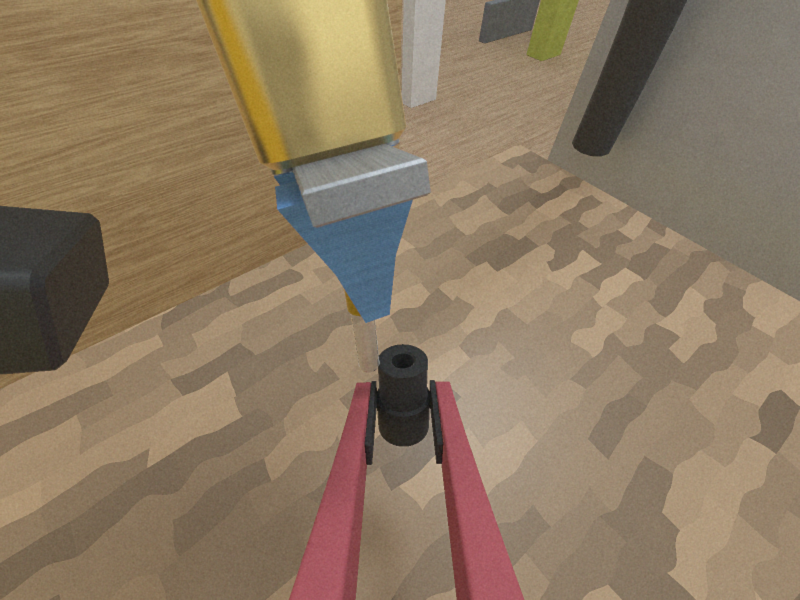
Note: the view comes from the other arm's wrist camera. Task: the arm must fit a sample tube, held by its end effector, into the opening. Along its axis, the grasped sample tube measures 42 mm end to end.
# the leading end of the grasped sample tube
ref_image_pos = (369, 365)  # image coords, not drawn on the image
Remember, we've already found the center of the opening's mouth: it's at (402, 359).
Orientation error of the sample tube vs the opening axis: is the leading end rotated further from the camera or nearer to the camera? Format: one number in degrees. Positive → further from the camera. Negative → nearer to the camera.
7.7

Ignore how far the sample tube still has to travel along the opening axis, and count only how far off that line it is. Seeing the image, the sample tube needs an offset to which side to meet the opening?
The right

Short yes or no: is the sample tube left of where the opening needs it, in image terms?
Yes

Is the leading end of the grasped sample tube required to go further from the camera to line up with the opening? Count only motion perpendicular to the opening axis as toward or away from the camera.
Yes
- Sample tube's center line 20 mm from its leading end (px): (364, 328)
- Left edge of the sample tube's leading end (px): (359, 365)
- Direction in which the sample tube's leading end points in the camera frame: [0.03, 0.78, 0.63]
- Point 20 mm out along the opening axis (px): (402, 319)
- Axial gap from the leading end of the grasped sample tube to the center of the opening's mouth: 1.2 mm
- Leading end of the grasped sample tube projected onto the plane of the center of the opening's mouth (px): (369, 367)
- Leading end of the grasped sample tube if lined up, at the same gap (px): (402, 357)
